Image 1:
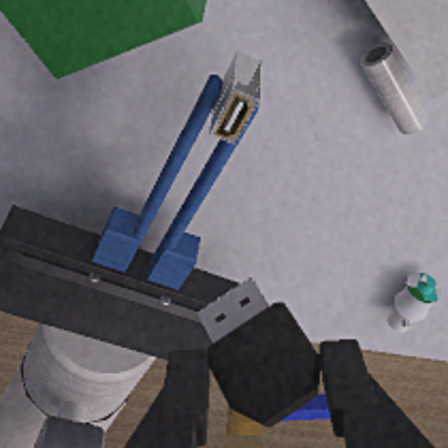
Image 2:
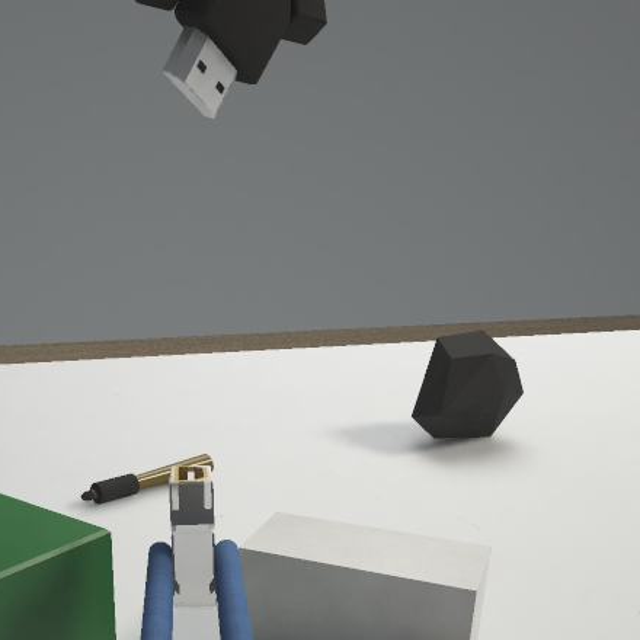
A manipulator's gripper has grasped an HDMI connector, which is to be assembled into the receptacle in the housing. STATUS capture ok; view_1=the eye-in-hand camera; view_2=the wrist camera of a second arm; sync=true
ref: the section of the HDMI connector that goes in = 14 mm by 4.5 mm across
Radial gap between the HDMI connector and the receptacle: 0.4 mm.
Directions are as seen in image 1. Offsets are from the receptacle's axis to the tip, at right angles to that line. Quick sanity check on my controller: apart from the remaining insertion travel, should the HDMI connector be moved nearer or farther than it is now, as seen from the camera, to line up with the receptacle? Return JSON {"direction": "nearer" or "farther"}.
{"direction": "nearer"}

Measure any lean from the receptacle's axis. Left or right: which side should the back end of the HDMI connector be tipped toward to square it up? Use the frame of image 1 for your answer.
Left

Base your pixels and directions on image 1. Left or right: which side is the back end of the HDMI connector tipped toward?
Right

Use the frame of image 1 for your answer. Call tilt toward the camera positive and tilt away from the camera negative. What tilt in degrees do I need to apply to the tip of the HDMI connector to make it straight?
-9°

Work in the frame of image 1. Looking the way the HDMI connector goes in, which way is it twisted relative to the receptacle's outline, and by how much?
Clockwise, 42°

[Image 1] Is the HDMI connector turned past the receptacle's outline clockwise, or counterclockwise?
clockwise

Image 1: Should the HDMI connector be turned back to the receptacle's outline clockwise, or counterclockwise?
counterclockwise

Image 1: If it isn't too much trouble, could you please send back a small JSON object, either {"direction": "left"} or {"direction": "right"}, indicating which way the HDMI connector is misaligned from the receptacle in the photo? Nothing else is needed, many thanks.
{"direction": "right"}

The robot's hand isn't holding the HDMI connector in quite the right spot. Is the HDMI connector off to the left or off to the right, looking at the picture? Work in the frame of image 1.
It's off to the right.
